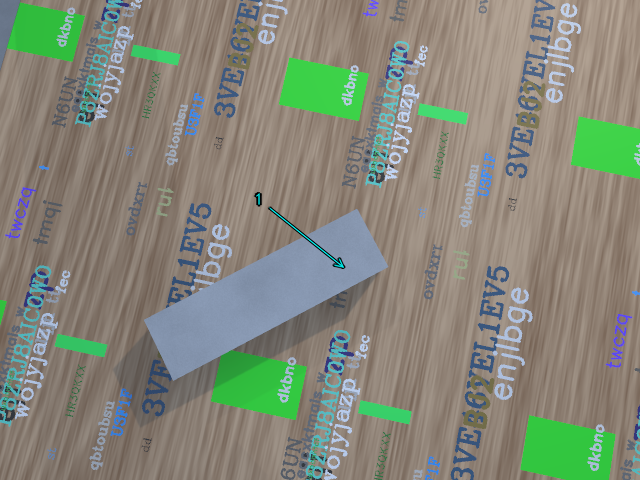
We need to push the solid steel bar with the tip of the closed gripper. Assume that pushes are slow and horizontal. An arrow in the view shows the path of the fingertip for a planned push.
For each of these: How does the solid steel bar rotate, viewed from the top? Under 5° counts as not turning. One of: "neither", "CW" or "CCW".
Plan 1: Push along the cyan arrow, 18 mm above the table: CW
